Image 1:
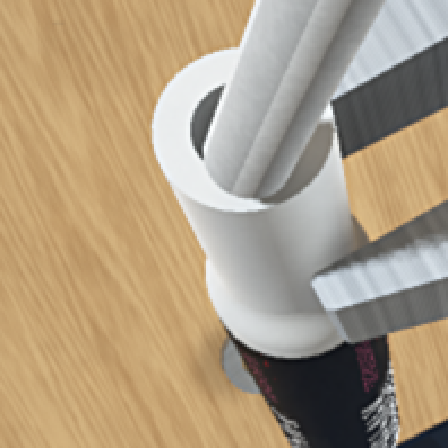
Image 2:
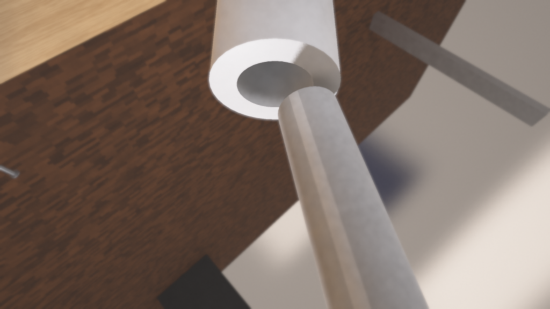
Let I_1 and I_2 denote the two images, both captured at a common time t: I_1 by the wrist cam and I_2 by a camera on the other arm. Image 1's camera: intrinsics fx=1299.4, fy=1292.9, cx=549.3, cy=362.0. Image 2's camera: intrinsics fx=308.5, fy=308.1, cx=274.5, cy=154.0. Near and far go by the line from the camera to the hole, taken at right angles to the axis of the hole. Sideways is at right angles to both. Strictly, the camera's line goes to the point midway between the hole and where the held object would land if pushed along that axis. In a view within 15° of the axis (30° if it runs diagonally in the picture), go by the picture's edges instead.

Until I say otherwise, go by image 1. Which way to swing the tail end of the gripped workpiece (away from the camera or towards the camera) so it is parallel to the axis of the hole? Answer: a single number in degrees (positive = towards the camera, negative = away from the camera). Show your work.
Tip at (247, 158)
20 mm back along its center line: (291, 61)
If it were straight, that would be at (208, 44)
The difference has a component of 32.4 px towards the camera
At about 12.31 px/mm, that's 32.4 / 12.31 = 2.6 mm
Its tail end leans asin(2.6 / 20) = 7° that way, so its tip points away from the camera
So: -7

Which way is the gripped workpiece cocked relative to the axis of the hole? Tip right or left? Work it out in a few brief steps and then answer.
Tip at (247, 158)
20 mm back along its center line: (291, 61)
If it were straight, that would be at (208, 44)
The difference has a component of 73.6 px right
At about 13.76 px/mm, that's 73.6 / 13.76 = 5.3 mm
Its tail end leans asin(5.3 / 20) = 15° that way, so its tip points left
So: Left

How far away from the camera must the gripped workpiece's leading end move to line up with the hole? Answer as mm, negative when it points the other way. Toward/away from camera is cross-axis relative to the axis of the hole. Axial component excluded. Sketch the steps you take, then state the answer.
Image 1: tip at (247, 158), hole at (243, 128)
Image 2: tip at (307, 110), hole at (274, 86)
Let g be the gap along the axis, d the offset away from image 1's camera, and s the offset to the right in image 1
s ≈ -0.5 mm
In image 1 it looks -2.6 mm out along the axis: 0.45 g + 0.89 d = -2.6
In image 2 it looks 2.9 mm out along the axis: 0.81 g - 0.1 d - 0.58 s = 2.9
Solving: g = 2.7 mm, d = -4.3 mm
So: 4.3

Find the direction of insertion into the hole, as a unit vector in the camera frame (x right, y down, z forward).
[-0.08, 0.26, 0.96]

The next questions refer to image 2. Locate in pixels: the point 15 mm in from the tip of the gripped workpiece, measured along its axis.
(344, 218)

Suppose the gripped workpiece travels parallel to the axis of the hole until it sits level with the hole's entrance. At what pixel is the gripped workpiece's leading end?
(306, 92)

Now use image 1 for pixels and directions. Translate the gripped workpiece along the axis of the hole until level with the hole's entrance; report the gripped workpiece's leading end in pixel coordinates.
(252, 170)

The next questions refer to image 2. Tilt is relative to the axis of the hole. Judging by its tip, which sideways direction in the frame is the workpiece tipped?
Left
